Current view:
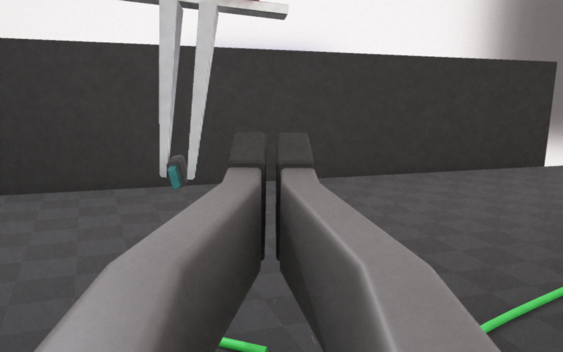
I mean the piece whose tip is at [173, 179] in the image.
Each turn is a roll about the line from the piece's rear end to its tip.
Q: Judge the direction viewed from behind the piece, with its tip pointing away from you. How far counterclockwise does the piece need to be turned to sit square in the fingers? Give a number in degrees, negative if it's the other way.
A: 18.8
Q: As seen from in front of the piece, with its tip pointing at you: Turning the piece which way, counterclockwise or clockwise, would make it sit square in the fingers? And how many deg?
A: clockwise, 18.8°
